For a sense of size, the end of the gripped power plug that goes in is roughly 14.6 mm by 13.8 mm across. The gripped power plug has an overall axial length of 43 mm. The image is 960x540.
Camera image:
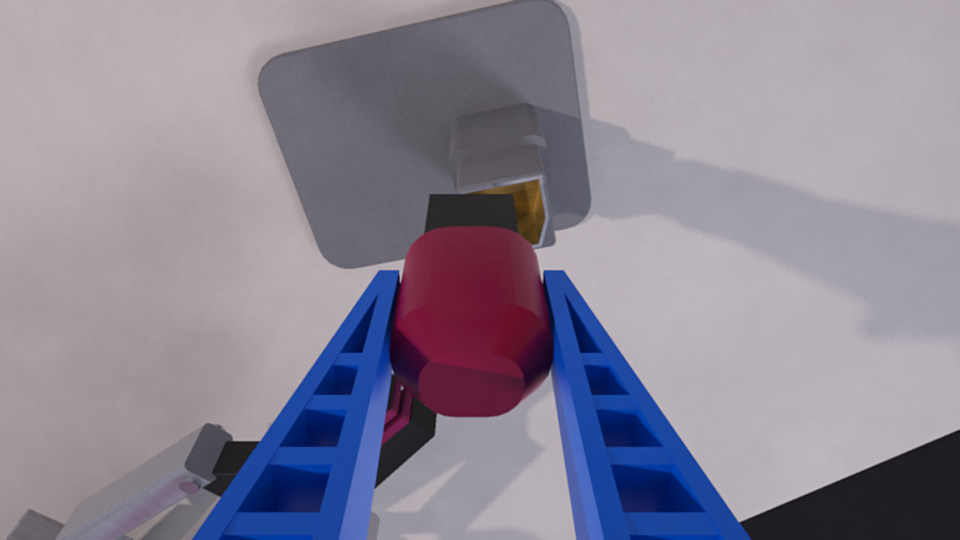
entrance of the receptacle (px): [507, 218]
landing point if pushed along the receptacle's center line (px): [471, 199]
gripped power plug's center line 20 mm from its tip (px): [471, 287]
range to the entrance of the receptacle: 12.7 cm
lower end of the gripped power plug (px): [471, 228]
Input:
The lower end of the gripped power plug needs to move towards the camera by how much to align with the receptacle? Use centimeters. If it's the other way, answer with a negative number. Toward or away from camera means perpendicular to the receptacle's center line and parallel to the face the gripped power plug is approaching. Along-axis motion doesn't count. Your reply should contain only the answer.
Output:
-0.47
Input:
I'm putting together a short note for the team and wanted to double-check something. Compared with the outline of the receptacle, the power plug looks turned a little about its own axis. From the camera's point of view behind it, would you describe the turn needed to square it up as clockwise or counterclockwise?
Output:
Counterclockwise
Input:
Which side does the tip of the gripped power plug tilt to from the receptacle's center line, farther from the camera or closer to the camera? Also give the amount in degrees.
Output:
0 degrees
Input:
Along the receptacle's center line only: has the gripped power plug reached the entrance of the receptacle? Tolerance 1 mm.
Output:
no
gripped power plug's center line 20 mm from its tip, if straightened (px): [471, 287]
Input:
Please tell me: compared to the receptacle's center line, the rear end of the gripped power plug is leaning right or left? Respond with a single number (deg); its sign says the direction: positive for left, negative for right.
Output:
0
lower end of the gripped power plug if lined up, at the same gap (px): [510, 248]
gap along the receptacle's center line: 1.28 cm
